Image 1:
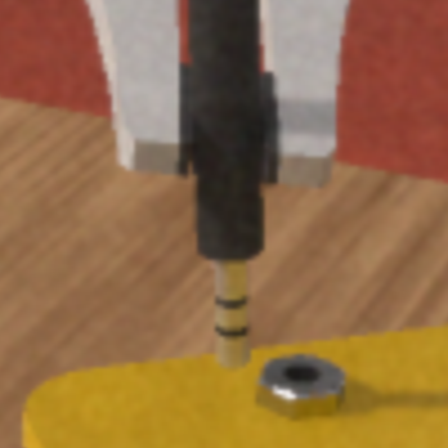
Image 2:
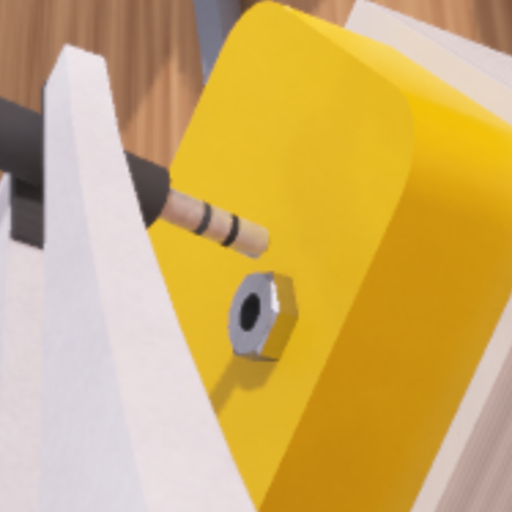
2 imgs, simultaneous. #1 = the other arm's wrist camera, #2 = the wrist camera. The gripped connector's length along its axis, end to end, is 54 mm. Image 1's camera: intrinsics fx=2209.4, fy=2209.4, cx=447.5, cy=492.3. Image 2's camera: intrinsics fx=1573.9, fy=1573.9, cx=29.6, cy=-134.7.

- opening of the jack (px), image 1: [302, 374]
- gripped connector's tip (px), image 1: [233, 363]
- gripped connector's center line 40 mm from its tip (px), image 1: [223, 6]
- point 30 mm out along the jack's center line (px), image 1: [315, 112]
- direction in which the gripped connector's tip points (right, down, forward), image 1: [-0.03, 0.82, 0.57]
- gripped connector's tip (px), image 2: [263, 245]
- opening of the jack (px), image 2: [250, 312]
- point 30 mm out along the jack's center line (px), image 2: [3, 236]
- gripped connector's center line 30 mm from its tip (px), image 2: [20, 142]
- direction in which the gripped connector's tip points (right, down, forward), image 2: [0.87, 0.42, 0.27]
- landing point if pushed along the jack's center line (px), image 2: [279, 250]
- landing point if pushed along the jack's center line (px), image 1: [233, 381]
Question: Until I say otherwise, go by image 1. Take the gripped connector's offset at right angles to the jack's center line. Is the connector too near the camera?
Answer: Yes
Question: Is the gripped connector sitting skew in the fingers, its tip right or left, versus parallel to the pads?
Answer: right
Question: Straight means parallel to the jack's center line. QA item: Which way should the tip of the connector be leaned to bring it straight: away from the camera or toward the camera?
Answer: The tip should be leaned 3.5° toward the camera.
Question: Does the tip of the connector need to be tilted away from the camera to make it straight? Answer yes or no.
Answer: no
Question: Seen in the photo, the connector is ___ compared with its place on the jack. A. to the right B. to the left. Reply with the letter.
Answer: B
